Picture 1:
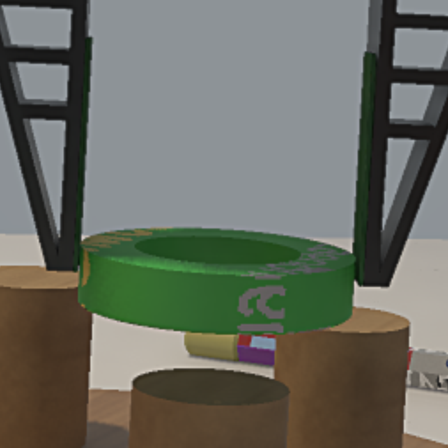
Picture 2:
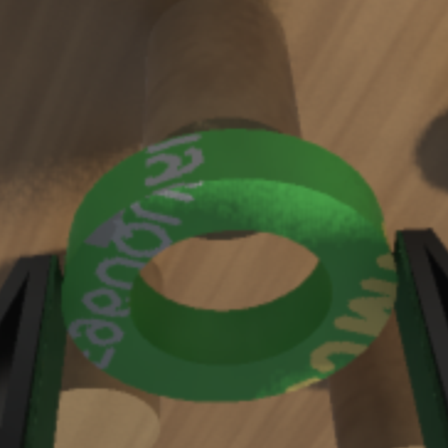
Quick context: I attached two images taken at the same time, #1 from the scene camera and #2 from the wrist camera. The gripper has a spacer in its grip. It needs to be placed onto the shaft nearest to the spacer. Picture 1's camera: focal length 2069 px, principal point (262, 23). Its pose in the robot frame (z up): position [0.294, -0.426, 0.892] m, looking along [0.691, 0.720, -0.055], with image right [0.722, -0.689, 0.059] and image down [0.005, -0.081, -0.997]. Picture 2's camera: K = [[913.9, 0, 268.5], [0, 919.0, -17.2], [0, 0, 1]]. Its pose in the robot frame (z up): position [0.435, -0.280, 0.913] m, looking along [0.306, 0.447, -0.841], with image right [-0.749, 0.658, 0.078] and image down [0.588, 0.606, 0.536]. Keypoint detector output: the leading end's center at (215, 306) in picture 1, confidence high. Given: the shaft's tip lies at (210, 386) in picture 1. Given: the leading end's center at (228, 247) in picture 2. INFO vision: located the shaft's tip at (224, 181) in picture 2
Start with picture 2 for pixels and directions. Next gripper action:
It's lined up and straight, so push it straight on.
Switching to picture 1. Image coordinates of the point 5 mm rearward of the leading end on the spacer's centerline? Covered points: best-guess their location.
(217, 271)
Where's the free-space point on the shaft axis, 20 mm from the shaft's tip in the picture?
(219, 247)
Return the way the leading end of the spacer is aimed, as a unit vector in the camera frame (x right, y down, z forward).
[-0.06, 1.00, 0.05]
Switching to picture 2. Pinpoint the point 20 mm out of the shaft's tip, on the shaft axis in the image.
(230, 305)
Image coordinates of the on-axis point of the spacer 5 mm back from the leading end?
(230, 279)
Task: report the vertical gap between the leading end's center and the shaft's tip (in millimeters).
12
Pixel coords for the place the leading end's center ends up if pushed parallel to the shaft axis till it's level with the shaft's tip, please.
(225, 180)
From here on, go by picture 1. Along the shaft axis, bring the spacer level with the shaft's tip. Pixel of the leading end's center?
(210, 386)
